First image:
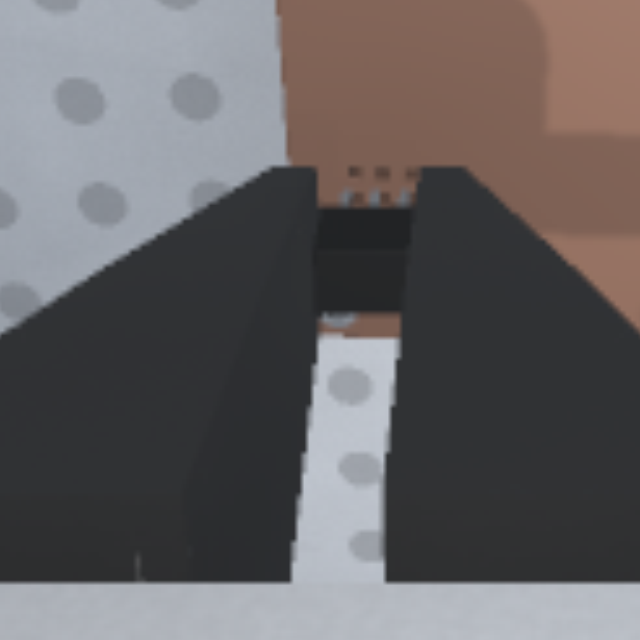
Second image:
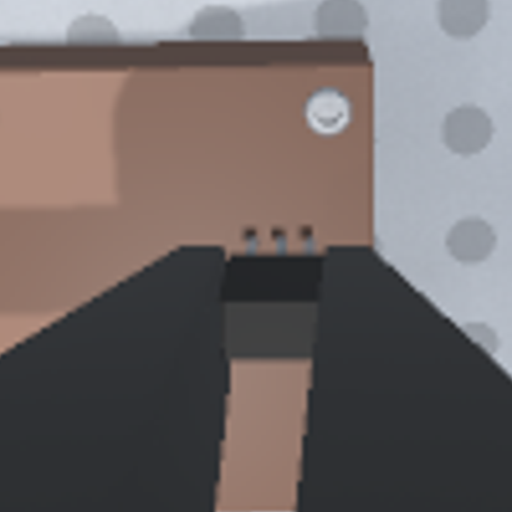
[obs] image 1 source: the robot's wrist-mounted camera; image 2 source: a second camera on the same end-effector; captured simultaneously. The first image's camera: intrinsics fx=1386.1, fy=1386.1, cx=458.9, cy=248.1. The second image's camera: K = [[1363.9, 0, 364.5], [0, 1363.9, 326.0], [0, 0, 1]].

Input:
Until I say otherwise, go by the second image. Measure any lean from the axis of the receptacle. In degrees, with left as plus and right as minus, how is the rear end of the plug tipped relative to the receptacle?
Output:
+4.0°

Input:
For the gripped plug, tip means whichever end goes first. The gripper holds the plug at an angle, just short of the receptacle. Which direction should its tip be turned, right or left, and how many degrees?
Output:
Left, 4.0 degrees

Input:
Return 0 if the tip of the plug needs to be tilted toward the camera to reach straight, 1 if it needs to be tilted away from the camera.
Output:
1
